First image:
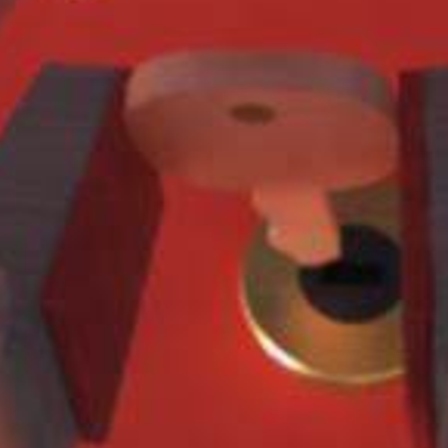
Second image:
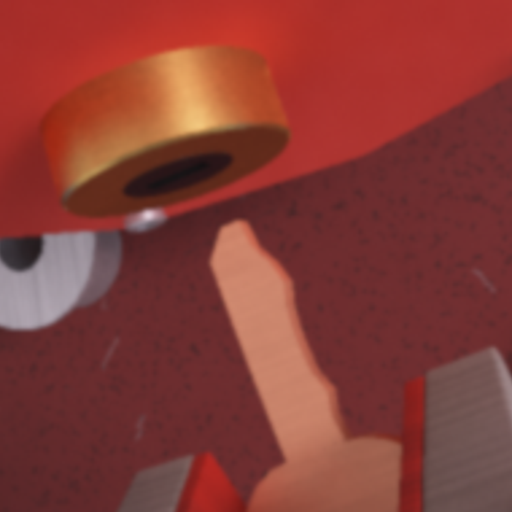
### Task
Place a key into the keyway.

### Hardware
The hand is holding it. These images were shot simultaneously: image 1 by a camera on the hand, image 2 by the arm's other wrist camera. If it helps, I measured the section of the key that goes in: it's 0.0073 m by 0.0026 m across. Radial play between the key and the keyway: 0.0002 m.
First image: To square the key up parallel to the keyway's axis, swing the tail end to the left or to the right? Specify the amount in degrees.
1° right

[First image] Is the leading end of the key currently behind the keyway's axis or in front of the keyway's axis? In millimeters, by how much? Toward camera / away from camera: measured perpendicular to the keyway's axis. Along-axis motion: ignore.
1.2 mm behind

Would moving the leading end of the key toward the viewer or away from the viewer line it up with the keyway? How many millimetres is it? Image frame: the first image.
1.2 mm toward

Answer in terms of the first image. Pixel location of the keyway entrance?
(352, 273)

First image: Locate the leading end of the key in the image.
(309, 253)

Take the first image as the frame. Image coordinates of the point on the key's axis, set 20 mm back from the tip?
(289, 195)

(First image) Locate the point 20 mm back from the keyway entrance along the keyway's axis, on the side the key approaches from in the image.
(342, 220)

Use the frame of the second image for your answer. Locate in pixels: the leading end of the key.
(234, 225)

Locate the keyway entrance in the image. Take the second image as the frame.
(178, 175)

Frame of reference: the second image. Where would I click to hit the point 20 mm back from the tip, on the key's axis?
(299, 396)

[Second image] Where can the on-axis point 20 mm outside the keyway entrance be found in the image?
(235, 344)

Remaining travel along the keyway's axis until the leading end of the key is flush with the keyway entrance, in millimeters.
7.7 mm

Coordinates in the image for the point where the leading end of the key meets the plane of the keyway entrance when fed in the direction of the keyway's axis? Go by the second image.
(212, 161)

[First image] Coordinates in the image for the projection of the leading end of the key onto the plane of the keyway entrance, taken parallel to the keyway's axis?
(315, 271)

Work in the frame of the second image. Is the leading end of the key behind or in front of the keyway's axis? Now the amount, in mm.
1.4 mm in front
